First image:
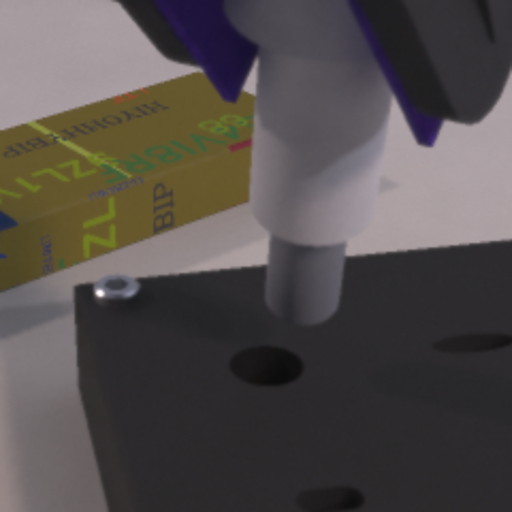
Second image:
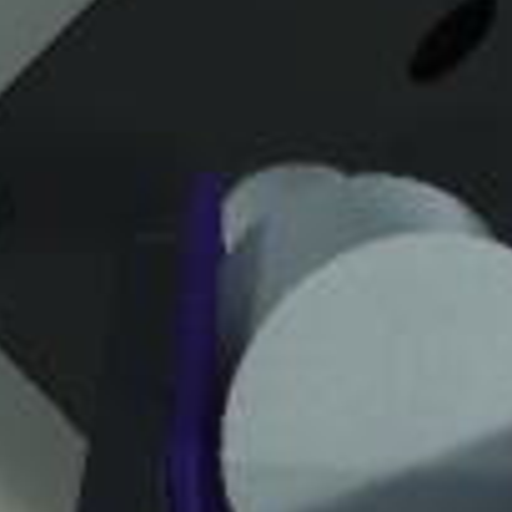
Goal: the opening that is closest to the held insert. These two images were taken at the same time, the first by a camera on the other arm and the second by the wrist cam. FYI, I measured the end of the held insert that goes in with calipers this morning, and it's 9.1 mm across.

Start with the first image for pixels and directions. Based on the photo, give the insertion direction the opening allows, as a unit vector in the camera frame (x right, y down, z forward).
[0.04, 0.89, 0.45]

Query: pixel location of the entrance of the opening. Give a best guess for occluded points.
(266, 365)

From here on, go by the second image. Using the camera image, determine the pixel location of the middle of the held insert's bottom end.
(272, 217)

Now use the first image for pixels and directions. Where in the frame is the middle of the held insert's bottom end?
(301, 299)

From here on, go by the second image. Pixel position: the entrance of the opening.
(243, 254)

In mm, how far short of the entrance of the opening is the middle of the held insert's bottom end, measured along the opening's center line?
9.4 mm

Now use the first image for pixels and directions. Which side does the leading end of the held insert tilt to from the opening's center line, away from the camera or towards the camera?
Away

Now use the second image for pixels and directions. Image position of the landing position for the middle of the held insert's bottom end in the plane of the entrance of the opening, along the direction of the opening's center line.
(277, 222)

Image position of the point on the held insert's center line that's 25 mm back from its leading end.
(314, 278)

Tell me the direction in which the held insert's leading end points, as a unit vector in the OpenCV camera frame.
[-0.17, -0.05, 0.98]

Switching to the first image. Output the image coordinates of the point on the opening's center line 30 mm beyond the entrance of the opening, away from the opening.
(271, 151)

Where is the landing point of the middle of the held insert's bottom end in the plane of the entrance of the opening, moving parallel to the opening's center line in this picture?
(299, 362)

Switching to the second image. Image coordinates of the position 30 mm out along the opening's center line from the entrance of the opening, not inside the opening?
(218, 243)

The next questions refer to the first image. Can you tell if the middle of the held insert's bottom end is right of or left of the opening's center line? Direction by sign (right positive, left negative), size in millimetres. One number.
4.1

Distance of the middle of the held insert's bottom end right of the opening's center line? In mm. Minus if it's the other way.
4.1

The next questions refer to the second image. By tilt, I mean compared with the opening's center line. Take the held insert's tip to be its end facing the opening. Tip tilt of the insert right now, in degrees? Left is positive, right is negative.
+10°

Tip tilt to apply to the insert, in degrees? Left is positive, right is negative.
-10°
